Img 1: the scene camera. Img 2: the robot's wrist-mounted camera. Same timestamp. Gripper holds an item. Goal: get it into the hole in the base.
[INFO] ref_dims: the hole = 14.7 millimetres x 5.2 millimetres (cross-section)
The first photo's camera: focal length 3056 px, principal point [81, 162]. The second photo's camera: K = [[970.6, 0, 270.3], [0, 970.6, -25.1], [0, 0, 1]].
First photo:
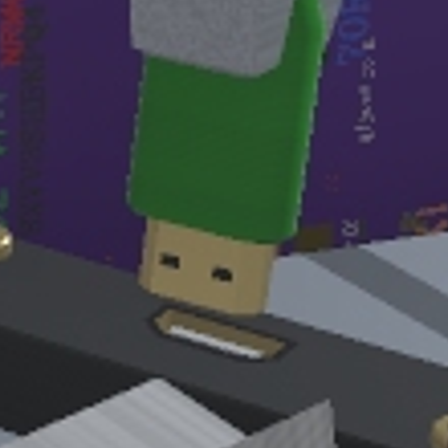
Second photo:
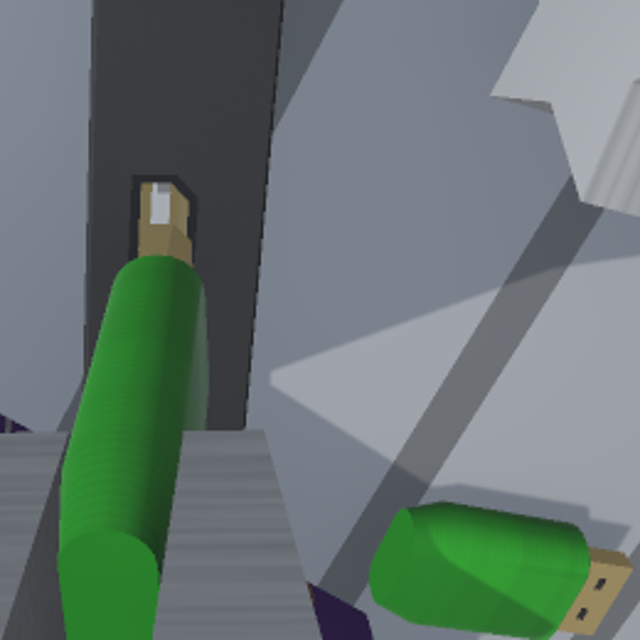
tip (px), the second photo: [172, 279]
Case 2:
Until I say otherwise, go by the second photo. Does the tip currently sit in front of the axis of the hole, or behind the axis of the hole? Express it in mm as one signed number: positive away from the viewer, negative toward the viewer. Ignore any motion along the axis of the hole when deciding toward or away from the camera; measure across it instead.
1.9
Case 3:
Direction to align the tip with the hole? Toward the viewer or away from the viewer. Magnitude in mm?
1.9 mm toward
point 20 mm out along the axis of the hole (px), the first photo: [222, 169]
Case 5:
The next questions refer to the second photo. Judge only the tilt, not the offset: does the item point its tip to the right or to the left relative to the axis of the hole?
right
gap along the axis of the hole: 4.3 mm
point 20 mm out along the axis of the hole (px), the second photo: [177, 369]
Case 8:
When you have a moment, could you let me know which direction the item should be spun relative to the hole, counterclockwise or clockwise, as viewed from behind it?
Clockwise
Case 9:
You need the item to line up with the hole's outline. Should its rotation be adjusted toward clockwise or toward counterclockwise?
It should be adjusted toward clockwise.
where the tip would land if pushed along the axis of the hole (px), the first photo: [197, 334]
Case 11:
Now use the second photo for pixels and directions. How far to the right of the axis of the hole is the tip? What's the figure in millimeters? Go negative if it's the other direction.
0.6
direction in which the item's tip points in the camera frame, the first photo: [-0.12, 0.95, 0.28]
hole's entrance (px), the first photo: [215, 335]
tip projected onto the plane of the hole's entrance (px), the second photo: [169, 255]
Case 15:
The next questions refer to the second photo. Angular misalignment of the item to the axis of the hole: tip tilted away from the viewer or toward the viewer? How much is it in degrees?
2 degrees away
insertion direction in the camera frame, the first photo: [-0.01, 0.90, 0.43]
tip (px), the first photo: [198, 299]
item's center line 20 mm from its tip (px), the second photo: [147, 418]
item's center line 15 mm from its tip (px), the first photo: [217, 167]
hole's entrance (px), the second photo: [162, 241]
